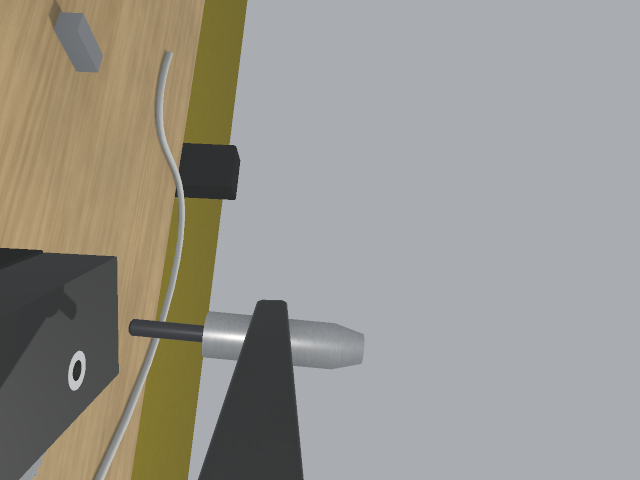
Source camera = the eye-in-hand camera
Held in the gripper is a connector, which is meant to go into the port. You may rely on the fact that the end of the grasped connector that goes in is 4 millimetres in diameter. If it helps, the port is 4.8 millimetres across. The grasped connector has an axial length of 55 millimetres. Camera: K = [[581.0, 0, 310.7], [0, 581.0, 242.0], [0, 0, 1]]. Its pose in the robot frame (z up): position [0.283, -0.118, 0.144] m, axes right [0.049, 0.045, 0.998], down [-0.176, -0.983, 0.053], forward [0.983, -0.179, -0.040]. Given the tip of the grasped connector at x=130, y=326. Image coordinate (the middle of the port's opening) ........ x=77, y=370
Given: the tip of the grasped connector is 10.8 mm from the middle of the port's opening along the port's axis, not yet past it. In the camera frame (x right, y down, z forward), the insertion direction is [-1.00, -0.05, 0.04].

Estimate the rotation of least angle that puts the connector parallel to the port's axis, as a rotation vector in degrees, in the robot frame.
[-3, -3, 0]
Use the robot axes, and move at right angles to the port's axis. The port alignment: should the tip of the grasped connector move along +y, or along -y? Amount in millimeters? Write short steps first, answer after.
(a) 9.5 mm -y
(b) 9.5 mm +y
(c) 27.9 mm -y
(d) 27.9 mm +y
Move toward the bottom of the picture ≈ 10.7 mm, along [-0.37, -0.93, 0.00]
Move to the far side ≈ -1.2 mm, along [0.93, -0.37, 0.00]
y: 10.7 × -0.93 + -1.2 × -0.37 = -9.5 mm
Answer: a
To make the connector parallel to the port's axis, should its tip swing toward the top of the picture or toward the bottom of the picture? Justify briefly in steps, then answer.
Tip at x=130, y=326
50 mm back along its center line: x=340, y=346
If it were straight, that would be at x=341, y=339
The difference has a component of 6.8 px toward the bottom of the picture
At about 4.3 px/mm, that's 6.8 / 4.3 = 1.6 mm
Its tail end leans asin(1.6 / 50) = 2° that way, so its tip points toward the top of the picture
Answer: down
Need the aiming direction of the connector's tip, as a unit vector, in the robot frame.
[-0.05, 0.06, -1.00]
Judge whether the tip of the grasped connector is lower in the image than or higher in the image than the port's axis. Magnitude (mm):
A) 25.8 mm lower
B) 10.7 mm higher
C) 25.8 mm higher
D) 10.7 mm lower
B
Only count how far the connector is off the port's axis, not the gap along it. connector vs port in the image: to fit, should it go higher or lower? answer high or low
low
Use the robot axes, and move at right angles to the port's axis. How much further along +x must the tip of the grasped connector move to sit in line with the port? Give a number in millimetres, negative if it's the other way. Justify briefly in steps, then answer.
Move toward the bottom of the picture ≈ 10.7 mm, along [-0.37, -0.93, 0.00]
Move to the far side ≈ -1.2 mm, along [0.93, -0.37, 0.00]
x: 10.7 × -0.37 + -1.2 × 0.93 = -5.1 mm
Answer: -5.1
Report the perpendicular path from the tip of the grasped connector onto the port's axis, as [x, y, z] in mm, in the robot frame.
[-5.1, -9.5, 0.0]
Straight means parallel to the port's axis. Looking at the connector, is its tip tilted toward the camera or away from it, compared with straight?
toward
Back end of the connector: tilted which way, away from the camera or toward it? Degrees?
Away from the camera, 4°
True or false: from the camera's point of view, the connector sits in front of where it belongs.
False
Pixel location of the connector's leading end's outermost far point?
x=131, y=327
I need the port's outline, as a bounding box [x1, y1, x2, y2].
[72, 360, 81, 381]
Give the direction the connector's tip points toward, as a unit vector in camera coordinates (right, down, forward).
[-0.99, -0.10, -0.02]
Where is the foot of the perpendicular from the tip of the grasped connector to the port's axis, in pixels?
x=122, y=373
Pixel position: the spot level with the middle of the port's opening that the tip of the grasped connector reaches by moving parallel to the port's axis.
x=85, y=324
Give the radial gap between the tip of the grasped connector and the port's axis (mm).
10.8
